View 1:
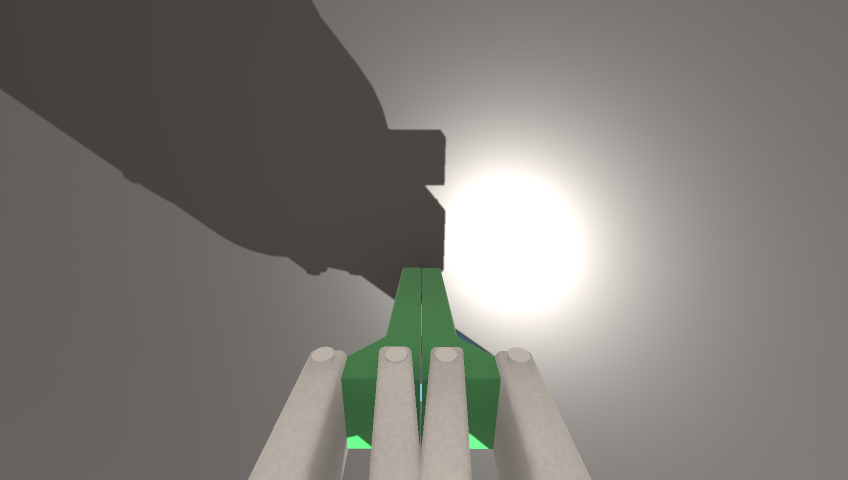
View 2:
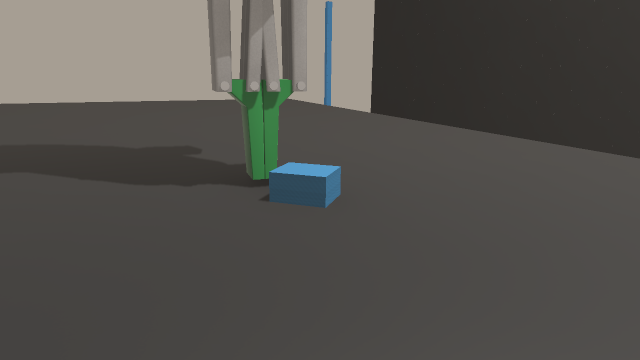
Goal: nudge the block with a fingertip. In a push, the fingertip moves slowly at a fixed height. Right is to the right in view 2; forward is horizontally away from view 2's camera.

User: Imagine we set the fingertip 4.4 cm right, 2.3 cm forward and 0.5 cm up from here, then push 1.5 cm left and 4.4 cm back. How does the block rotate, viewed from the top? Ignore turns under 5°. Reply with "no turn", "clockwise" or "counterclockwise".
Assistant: no turn
